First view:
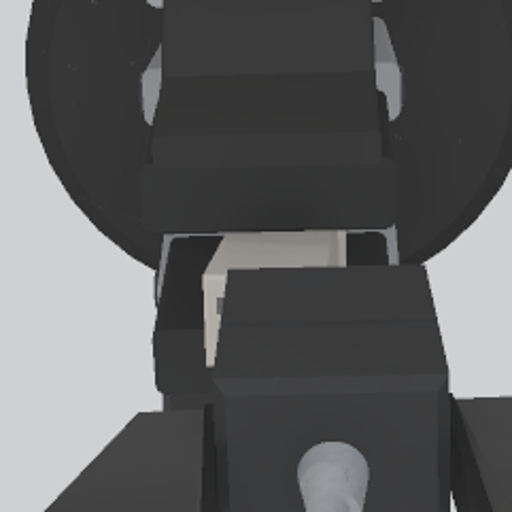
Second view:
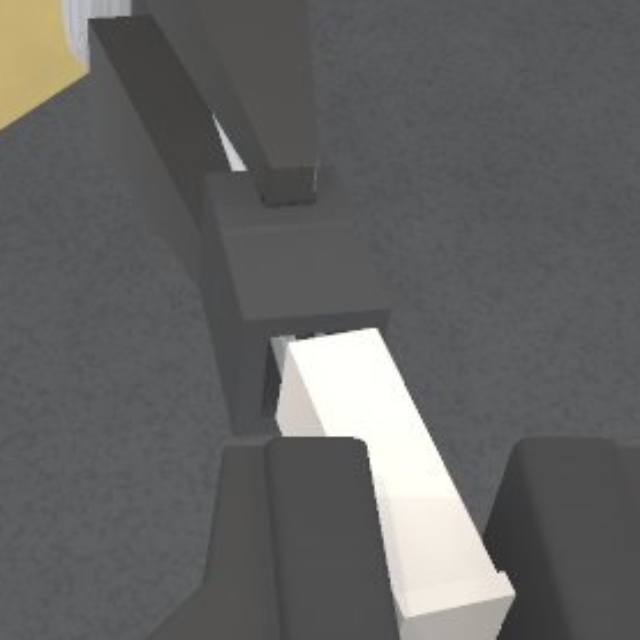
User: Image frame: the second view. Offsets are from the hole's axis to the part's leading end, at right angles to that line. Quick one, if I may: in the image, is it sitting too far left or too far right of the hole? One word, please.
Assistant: right

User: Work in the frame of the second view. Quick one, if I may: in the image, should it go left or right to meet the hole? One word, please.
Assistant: left

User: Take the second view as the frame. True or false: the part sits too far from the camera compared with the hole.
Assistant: False

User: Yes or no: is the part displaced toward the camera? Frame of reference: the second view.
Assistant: Yes

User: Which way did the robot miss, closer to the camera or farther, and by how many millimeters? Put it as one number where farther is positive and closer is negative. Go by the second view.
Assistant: -5.5 mm

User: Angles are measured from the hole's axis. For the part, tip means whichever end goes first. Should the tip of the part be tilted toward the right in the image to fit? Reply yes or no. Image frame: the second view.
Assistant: yes

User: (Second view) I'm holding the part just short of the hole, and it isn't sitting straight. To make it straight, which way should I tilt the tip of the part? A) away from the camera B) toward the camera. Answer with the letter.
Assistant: A

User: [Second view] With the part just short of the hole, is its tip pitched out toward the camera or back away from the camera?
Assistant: Out toward the camera
